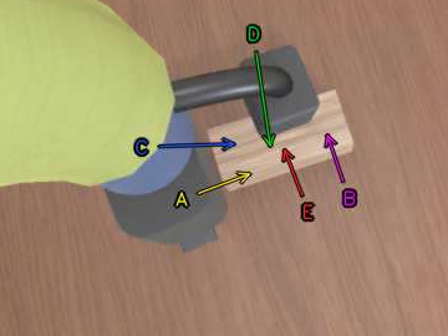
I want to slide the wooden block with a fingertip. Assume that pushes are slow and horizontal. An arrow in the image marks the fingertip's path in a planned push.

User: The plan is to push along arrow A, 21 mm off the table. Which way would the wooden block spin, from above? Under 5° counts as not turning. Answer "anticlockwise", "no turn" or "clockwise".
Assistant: anticlockwise
